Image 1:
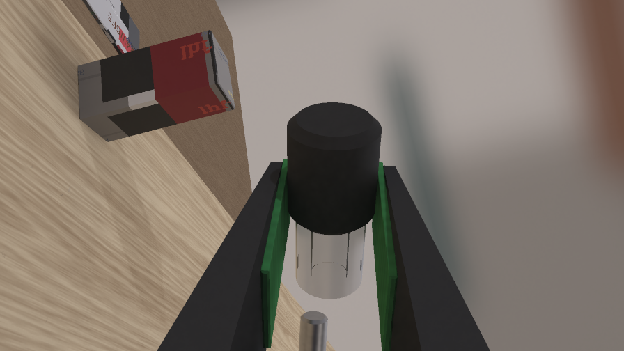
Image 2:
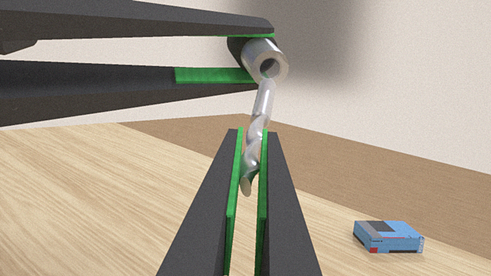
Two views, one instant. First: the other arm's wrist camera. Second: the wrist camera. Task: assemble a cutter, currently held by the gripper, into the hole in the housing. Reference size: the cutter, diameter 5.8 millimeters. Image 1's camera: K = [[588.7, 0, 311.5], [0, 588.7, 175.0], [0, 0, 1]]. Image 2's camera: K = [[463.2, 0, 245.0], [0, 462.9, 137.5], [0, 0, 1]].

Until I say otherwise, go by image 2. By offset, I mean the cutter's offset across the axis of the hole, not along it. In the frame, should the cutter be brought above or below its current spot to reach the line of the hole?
Above
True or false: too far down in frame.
True
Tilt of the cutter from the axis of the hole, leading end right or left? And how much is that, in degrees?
Right, 21°
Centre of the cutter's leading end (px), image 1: (314, 315)
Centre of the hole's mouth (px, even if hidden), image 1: (328, 275)
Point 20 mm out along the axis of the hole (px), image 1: (326, 342)
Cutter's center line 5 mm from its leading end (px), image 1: (313, 337)
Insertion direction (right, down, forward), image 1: [0.01, -0.85, -0.53]
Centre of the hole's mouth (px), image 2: (270, 69)
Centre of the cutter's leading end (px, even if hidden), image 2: (267, 85)
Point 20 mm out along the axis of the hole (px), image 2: (288, 90)
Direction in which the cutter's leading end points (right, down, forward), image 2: [0.13, -0.49, 0.86]
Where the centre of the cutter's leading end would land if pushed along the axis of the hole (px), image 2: (260, 76)
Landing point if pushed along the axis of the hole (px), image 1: (314, 285)
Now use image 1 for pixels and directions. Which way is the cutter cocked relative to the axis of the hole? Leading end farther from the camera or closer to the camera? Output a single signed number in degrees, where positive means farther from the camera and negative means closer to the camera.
21
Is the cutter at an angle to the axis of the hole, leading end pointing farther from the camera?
Yes
